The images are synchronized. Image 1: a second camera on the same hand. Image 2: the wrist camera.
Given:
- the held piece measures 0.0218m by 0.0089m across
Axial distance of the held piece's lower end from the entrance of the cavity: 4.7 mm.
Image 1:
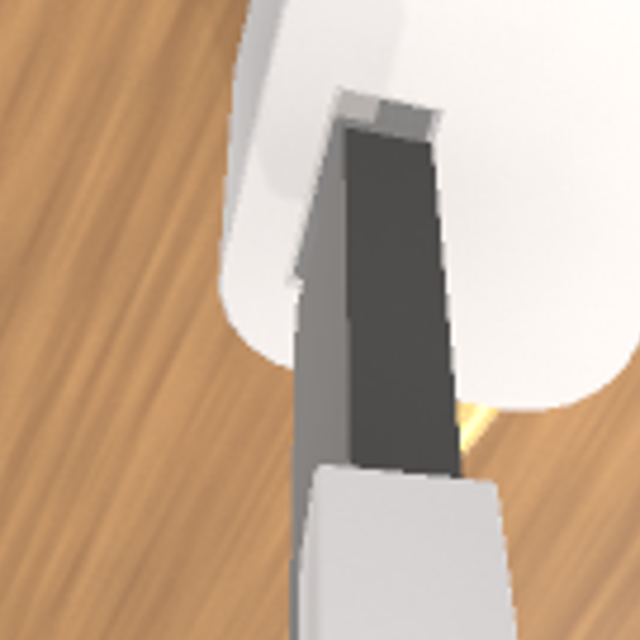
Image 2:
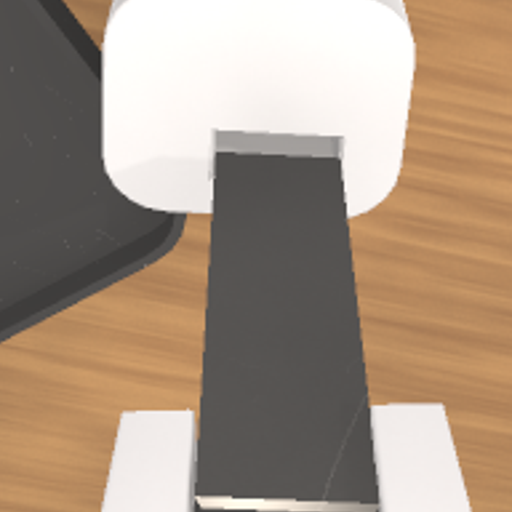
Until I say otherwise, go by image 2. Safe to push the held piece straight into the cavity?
Yes. It's lined up and straight, so guide it straight in.
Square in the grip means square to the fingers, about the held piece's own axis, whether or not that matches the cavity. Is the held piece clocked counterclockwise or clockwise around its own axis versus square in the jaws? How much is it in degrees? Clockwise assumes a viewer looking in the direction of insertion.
Clockwise, 5°
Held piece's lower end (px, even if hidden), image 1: (362, 223)
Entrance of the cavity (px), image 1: (362, 199)
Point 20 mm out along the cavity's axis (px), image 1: (365, 312)
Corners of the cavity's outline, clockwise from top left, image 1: (340, 95), (434, 113), (382, 298), (292, 281)
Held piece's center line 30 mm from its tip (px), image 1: (368, 409)
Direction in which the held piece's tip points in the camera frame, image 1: [-0.01, -0.45, 0.89]
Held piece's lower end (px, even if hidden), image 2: (276, 173)
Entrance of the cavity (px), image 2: (276, 159)
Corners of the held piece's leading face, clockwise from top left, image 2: (220, 153), (335, 159), (331, 193), (218, 188)
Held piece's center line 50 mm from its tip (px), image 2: (281, 366)
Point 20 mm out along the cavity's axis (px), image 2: (277, 223)
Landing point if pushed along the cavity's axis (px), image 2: (276, 159)
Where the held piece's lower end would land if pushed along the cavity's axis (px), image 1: (361, 198)
